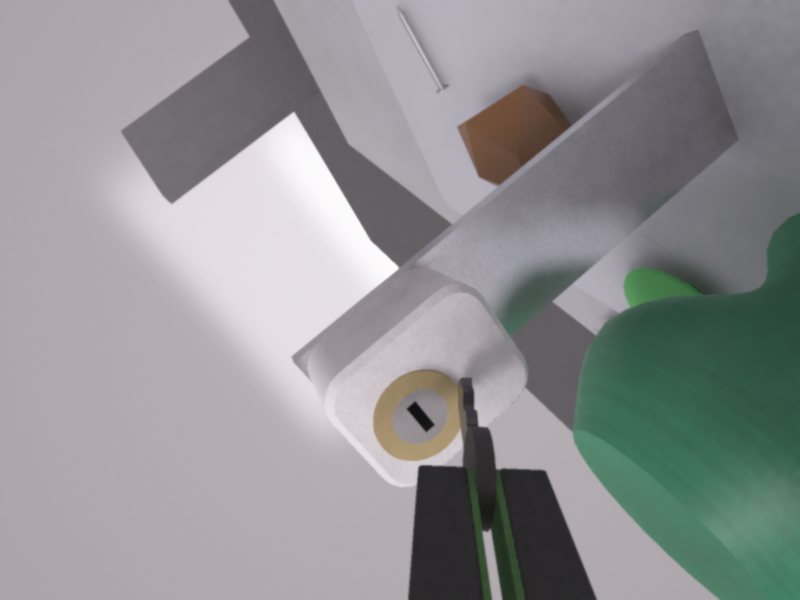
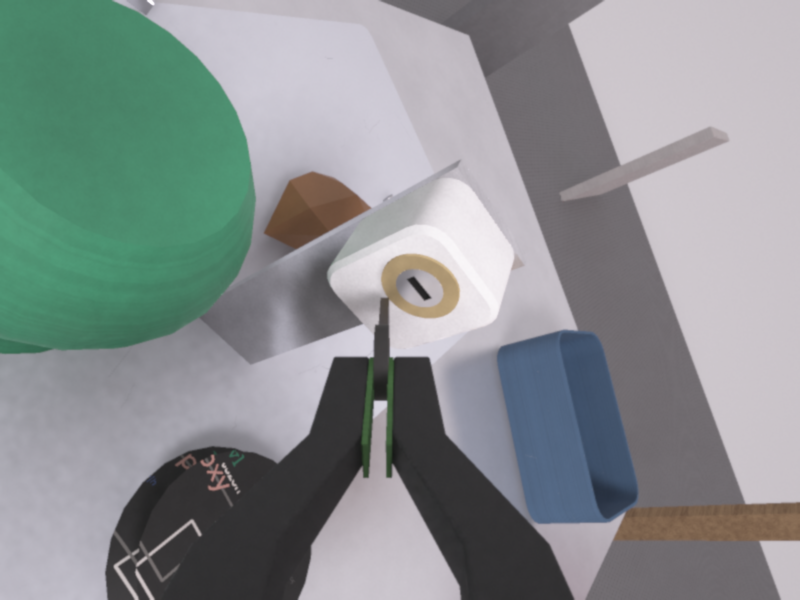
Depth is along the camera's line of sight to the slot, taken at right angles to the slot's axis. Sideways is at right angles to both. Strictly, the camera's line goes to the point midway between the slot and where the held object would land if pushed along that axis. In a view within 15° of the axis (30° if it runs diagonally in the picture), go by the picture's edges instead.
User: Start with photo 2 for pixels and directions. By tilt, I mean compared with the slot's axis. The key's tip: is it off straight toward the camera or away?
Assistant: Away, by 21°.
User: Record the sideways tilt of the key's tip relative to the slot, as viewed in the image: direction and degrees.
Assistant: Left, 12°
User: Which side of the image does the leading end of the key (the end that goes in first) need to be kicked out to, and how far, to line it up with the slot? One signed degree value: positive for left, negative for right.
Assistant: -12°
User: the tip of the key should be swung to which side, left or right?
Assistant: right
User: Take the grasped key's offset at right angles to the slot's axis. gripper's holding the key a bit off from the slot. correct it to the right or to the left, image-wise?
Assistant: to the right
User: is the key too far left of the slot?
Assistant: yes
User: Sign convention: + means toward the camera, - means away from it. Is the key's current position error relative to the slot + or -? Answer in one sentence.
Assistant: The error is -.
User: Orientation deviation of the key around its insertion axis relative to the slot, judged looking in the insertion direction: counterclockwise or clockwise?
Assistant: clockwise
